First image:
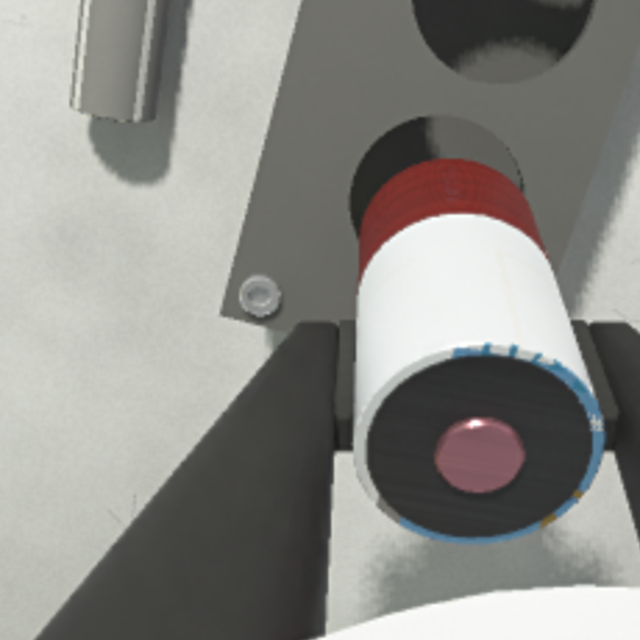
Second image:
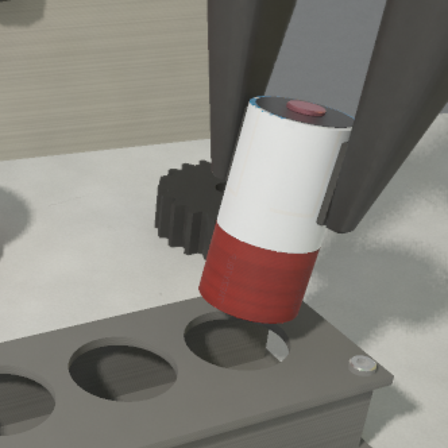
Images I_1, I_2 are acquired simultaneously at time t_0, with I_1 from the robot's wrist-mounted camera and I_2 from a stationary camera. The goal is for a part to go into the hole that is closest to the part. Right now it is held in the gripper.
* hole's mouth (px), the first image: (437, 203)
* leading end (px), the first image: (447, 240)
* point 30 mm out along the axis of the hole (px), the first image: (456, 255)
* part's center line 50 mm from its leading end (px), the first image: (479, 451)
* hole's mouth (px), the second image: (236, 339)
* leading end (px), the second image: (247, 300)
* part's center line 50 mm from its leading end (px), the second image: (305, 111)
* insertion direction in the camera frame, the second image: [0.01, 0.83, 0.56]
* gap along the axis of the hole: 10.6 mm
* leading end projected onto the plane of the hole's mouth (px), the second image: (242, 333)
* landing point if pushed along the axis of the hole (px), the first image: (441, 222)
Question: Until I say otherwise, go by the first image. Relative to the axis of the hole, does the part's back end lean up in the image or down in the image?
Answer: down
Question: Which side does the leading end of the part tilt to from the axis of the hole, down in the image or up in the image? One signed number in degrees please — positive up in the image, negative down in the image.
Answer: 11
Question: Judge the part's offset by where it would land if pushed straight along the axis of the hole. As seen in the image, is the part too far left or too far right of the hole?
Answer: Too far right
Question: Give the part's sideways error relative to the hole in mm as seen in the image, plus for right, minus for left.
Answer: +0.7 mm
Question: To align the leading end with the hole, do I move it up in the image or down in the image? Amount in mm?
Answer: up, 3.2 mm
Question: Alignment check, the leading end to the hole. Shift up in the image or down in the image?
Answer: up
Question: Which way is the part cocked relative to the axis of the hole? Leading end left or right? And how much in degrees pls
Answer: right, 1 deg
